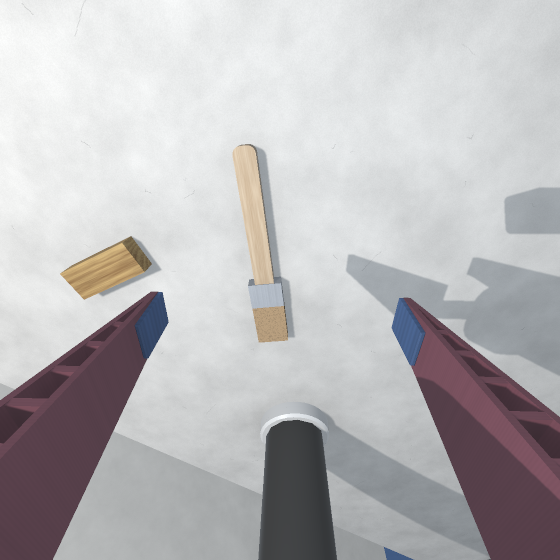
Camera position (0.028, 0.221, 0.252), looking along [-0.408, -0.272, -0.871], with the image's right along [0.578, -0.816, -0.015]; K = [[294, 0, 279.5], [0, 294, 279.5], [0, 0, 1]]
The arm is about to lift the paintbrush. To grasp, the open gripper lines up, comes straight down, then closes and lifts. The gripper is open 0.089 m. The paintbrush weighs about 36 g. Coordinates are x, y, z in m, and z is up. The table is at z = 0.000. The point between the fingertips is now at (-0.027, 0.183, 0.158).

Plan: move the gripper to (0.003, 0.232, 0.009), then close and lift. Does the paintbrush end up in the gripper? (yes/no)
no
